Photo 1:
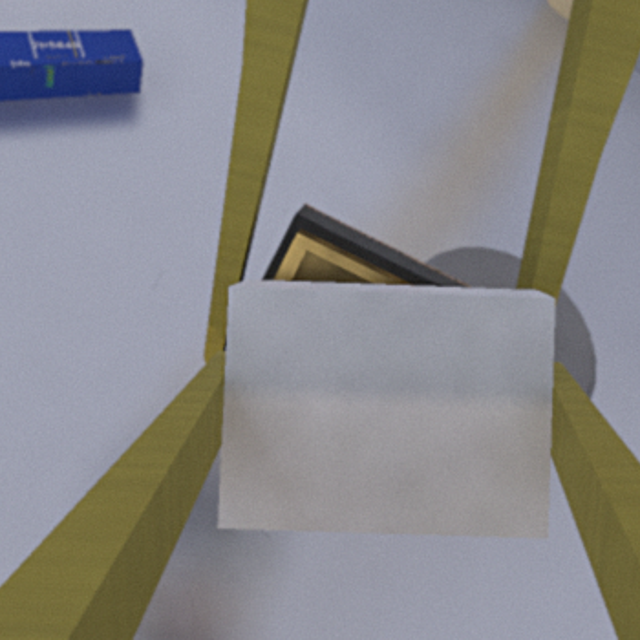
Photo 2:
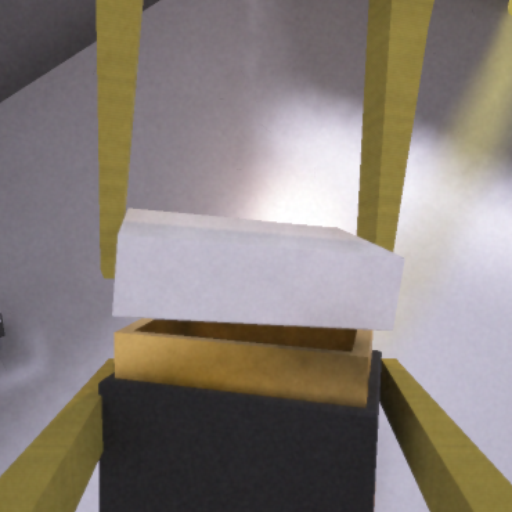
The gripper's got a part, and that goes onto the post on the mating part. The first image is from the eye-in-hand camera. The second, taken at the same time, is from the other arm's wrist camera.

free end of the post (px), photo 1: [373, 373]
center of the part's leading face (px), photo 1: [388, 391]
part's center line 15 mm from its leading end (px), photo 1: [388, 411]
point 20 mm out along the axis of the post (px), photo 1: [377, 406]
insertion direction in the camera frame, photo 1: [-0.09, -0.05, 0.99]
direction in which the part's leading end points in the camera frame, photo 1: [-0.02, 0.03, 1.00]
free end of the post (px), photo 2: [256, 322]
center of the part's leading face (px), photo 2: [242, 296]
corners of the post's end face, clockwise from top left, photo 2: [114, 332], [180, 298], [373, 313], [368, 357]
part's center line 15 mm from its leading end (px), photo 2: [250, 232]
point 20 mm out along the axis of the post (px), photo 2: [258, 235]
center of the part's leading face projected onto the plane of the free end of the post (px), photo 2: [242, 320]
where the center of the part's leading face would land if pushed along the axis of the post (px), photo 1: [387, 382]
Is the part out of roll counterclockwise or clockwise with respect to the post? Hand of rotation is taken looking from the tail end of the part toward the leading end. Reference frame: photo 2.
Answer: counterclockwise
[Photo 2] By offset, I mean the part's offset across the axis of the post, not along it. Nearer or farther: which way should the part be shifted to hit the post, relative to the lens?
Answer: Nearer
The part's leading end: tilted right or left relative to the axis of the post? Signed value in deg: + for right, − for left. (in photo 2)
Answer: -5
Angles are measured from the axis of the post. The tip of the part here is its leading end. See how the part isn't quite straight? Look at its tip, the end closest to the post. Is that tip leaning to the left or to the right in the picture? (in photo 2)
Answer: Left
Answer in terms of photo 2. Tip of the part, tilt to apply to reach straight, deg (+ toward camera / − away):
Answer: 4°
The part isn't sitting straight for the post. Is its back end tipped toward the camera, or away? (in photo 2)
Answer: Toward
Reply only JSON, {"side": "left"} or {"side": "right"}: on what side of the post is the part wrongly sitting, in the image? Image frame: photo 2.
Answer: {"side": "left"}
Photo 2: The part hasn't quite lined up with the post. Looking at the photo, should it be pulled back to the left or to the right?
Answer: It should be pulled back to the right.
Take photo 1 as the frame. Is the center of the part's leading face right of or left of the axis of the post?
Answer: right
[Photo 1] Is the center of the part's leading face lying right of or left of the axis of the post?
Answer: right
